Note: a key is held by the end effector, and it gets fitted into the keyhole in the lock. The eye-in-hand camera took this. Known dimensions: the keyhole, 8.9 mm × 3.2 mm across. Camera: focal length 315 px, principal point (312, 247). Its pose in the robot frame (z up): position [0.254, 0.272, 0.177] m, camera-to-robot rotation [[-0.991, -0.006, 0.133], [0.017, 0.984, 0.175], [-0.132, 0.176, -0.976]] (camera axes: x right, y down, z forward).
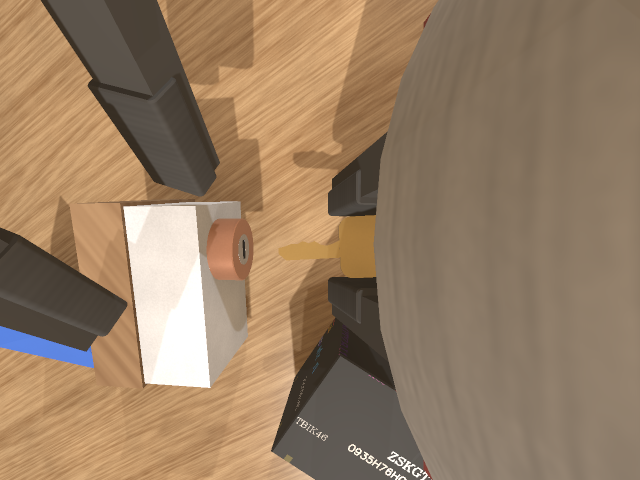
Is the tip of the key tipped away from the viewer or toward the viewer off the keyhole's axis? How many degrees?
Toward, 6.9°
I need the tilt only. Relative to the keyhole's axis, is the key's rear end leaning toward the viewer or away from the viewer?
Away
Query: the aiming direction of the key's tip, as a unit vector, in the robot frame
[0.99, 0.04, 0.13]
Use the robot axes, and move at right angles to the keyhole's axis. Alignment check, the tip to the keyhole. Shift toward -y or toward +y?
+y
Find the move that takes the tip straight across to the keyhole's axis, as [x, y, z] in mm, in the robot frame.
[0.0, 1.0, -8.7]
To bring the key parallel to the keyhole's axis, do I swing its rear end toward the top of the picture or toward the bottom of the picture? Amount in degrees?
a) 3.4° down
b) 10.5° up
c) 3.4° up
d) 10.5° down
a
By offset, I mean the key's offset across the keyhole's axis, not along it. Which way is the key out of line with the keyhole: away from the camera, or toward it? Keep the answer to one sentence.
It is out of line toward the camera.
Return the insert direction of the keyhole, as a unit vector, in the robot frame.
[1.00, 0.00, 0.00]
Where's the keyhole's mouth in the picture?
(243, 249)
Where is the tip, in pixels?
(278, 251)
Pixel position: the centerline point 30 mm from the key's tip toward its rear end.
(348, 247)
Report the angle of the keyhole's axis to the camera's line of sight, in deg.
70.1°
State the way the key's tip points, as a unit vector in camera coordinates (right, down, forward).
[-1.00, 0.05, 0.01]
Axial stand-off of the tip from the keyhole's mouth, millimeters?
19 mm
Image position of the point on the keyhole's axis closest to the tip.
(283, 249)
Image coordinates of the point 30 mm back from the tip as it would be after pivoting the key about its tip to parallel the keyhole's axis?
(349, 251)
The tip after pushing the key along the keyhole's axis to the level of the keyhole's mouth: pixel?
(236, 250)
